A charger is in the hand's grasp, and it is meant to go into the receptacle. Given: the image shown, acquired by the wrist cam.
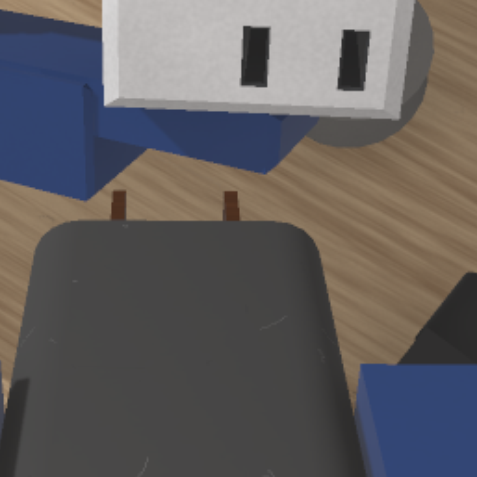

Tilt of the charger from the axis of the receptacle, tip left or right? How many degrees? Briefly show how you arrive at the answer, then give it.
Tip at (174,213)
30 mm back along its center line: (176,367)
If it were straight, that would be at (143,367)
The difference has a component of 33.0 px right
At about 10.54 px/mm, that's 33.0 / 10.54 = 3.1 mm
Its back end leans asin(3.1 / 30) = 6° that way, so its tip points left
So: left, 6°

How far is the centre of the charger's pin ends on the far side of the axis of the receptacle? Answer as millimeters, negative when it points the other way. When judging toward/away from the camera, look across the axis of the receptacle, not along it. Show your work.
Tip at (174,213), receptacle at (304,59)
Gap along the axis ≈ 28.2 mm
Pushed straight in, it lands at (195,111)
Its miss has a component of 63.6 px away from the camera
Scale that way ≈ 7.02 px/mm
Offset = 63.6 / 7.02 = 9.1 mm
So: 9.1

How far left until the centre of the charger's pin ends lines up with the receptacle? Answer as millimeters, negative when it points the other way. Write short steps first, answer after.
Tip at (174,213), receptacle at (304,59)
Gap along the axis ≈ 28.2 mm
Pushed straight in, it lands at (195,111)
Its miss has a component of 102.0 px left
Scale that way ≈ 7.54 px/mm
Offset = 102.0 / 7.54 = 13.5 mm
So: -13.5

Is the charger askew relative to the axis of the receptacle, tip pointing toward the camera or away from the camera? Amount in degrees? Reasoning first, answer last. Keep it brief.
If it were straight, the charger would be seen about 30° from end-on
It's seen about 29° from end-on
Its back end leans 30 - 29 = 1° toward the camera, so its tip points away from the camera
So: away, 1°

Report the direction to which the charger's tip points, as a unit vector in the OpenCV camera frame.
[0.04, -0.55, 0.84]

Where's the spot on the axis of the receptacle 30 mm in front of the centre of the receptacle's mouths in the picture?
(301,162)

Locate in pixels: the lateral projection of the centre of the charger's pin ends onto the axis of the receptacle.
(302,155)
